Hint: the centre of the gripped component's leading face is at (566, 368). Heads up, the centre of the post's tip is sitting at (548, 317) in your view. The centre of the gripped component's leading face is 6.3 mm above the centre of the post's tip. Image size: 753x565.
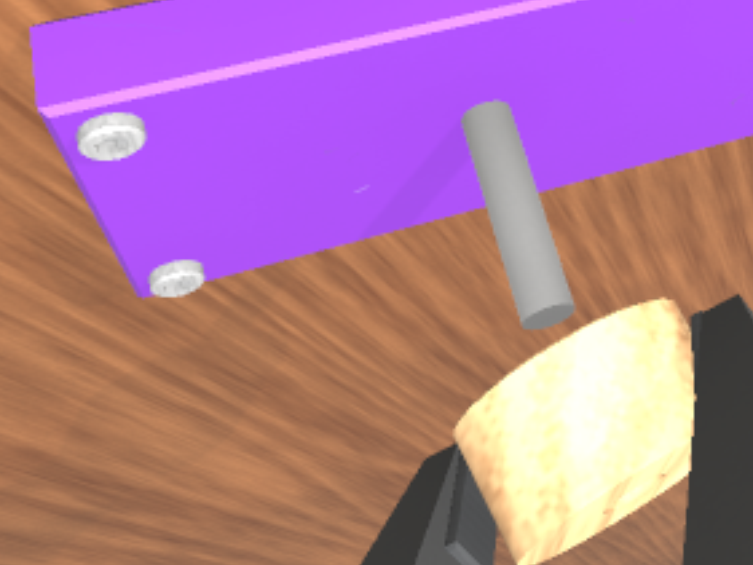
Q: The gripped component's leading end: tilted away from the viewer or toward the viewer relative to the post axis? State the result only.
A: toward
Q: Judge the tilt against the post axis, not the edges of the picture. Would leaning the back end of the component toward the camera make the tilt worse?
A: No
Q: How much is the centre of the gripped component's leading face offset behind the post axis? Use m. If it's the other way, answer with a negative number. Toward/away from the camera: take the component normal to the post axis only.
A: -0.001
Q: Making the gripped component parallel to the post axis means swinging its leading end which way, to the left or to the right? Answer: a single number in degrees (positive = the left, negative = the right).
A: -11
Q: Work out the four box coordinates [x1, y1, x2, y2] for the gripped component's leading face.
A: [453, 296, 674, 438]
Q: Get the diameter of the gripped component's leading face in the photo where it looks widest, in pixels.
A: 258
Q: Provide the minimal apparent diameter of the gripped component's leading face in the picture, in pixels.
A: 54
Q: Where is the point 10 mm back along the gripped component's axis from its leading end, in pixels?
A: (613, 453)
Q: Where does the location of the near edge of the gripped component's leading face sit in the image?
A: (559, 338)
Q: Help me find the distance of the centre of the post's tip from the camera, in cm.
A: 14.7 cm
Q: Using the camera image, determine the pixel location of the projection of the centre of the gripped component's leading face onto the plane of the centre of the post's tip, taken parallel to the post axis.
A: (549, 313)
